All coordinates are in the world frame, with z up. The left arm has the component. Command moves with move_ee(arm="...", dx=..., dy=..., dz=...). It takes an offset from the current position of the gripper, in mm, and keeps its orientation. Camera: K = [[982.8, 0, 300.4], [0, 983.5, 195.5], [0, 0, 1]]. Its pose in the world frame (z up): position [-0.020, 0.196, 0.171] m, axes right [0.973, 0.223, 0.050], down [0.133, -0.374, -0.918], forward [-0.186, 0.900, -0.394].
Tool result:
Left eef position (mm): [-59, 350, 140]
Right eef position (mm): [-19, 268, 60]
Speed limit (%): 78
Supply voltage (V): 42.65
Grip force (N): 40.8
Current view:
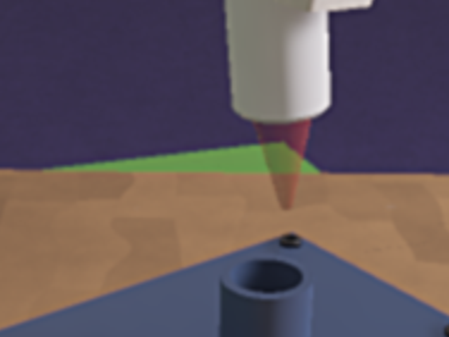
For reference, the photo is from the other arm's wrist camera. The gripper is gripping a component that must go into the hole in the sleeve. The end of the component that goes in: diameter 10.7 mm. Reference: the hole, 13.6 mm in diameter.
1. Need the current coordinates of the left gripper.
[-59, 350, 140]
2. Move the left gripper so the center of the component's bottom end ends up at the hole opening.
move_ee(arm="left", dx=-3, dy=0, dz=-14)
